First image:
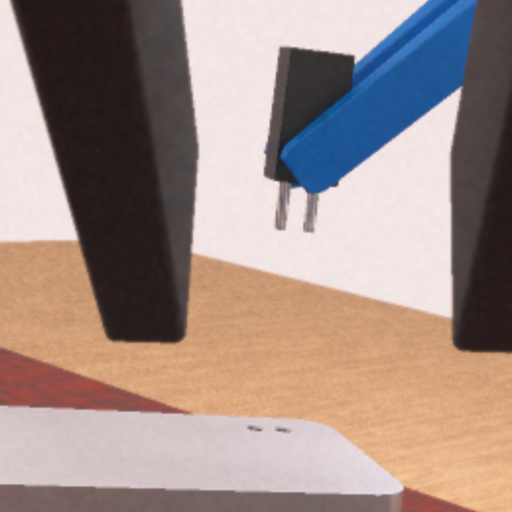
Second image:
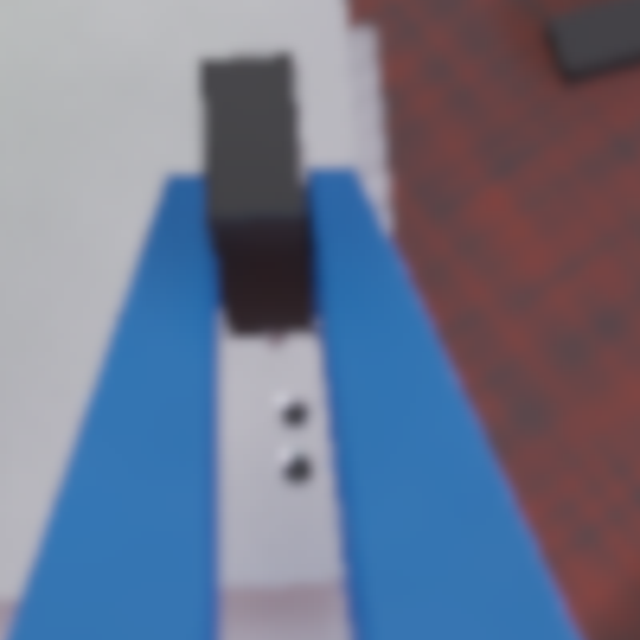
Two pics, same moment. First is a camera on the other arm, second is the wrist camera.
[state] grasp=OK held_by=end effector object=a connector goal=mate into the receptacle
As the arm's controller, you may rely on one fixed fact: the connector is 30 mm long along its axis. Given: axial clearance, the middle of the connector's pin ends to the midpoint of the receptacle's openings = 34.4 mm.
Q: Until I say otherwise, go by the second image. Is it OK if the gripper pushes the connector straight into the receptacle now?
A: Yes. It's lined up and straight, so push it straight in.
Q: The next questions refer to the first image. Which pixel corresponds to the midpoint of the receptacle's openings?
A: (268, 428)
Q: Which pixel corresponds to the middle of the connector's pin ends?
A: (294, 230)
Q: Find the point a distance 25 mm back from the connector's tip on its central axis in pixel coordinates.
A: (313, 80)
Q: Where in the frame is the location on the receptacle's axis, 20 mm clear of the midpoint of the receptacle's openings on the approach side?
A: (283, 314)
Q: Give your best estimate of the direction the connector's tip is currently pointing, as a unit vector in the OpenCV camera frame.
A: [-0.12, 0.98, 0.17]
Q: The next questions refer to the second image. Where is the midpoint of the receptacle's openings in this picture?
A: (295, 439)
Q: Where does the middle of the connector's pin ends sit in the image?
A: (273, 303)
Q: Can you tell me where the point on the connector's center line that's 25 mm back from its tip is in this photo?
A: (254, 165)
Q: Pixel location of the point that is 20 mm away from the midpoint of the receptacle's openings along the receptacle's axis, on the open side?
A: (286, 367)
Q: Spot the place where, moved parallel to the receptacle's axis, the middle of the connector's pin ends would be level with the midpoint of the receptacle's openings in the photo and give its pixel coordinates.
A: (292, 438)
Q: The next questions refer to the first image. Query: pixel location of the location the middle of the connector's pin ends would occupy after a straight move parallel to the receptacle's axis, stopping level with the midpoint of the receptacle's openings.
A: (268, 429)
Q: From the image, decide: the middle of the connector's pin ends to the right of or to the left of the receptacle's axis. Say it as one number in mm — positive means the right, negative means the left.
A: 0
